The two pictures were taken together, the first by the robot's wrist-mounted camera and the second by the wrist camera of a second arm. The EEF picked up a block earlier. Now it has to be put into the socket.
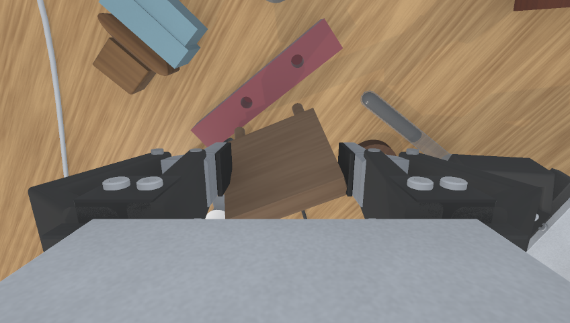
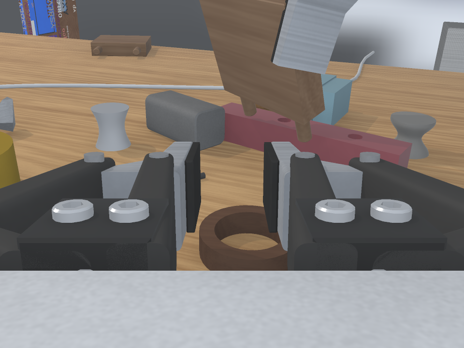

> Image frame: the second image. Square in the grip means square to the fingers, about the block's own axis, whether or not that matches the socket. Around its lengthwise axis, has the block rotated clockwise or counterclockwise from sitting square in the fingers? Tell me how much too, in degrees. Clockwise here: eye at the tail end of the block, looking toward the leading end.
19° counterclockwise
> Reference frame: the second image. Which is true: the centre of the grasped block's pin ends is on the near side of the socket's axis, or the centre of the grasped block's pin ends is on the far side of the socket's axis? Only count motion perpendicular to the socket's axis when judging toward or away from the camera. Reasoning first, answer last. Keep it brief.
Leading end at (276, 125), socket at (318, 127)
Gap along the axis ≈ 2.2 mm
Pushed straight in, it lands at (276, 129)
Its miss has a component of 4.7 px to the near side
Scale that way ≈ 0.65 px/mm
Offset = 4.7 / 0.65 = 7.2 mm
Answer: Near side
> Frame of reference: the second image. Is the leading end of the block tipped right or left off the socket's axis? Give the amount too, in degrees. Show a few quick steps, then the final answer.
Leading end at (276, 125)
50 mm back along its center line: (256, 29)
If it were straight, that would be at (283, 18)
The difference has a component of 23.9 px left
At about 2.3 px/mm, that's 23.9 / 2.3 = 10.4 mm
Its tail end leans asin(10.4 / 50) = 12° that way, so its leading end points right
Answer: 12° right
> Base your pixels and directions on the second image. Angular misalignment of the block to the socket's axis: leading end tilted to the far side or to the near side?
Far side
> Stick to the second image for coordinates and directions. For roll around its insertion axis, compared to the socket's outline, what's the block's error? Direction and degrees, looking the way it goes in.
Clockwise 17°
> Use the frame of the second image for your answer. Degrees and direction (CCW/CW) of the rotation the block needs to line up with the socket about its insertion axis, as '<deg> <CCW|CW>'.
17 CCW
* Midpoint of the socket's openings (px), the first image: (271, 82)
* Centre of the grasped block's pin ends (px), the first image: (267, 119)
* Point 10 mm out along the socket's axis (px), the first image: (270, 85)
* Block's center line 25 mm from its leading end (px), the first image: (273, 145)
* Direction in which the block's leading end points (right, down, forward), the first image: [-0.18, -0.70, 0.69]
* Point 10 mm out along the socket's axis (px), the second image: (320, 108)
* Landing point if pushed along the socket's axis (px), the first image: (268, 118)
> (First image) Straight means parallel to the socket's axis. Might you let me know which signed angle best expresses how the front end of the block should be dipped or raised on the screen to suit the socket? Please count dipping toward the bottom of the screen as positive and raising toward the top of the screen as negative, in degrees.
+18°
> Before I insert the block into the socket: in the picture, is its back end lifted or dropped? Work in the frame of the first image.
Dropped
